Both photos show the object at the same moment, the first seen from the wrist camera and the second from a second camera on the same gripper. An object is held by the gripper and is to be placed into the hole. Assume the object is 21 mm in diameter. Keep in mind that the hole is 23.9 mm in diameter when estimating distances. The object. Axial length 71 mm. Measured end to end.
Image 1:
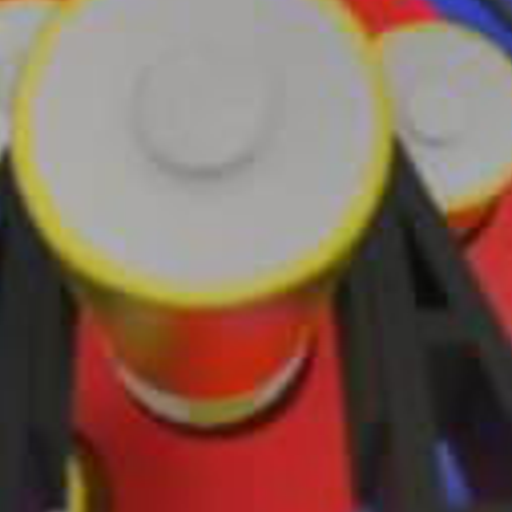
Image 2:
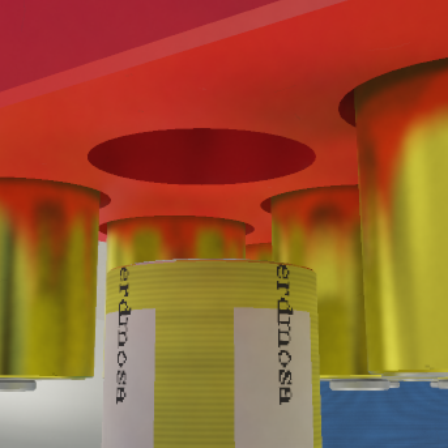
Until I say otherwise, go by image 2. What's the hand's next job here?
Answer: It's lined up and straight, so guide it straight in.
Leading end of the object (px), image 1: (205,327)
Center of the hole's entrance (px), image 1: (214,339)
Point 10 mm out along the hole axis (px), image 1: (214,325)
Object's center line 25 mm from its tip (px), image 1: (204,281)
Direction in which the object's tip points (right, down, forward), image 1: [0.03, 0.41, 0.91]
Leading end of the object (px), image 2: (211,271)
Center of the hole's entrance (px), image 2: (201,160)
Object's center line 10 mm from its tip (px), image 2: (211,374)
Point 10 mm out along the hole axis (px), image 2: (201,255)
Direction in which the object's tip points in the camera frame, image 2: [0.00, -0.96, 0.27]
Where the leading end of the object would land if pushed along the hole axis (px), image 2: (211,159)
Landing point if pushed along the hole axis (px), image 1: (206,343)
